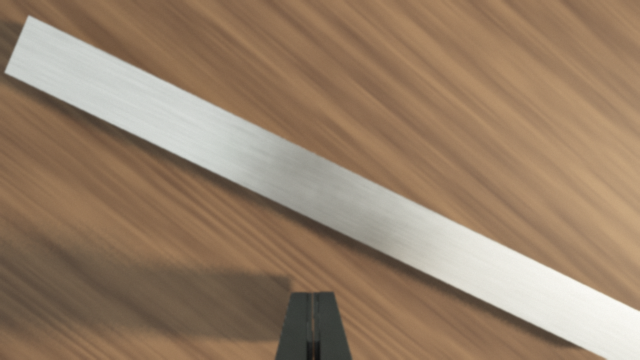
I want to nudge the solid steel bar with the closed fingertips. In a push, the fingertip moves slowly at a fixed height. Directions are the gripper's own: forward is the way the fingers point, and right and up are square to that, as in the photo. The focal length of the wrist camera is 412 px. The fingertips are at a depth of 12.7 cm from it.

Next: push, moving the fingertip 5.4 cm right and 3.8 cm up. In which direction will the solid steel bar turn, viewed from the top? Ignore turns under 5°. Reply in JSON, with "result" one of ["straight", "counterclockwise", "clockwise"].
{"result": "counterclockwise"}

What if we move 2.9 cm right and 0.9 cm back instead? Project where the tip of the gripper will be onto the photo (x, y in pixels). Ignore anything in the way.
(416, 339)
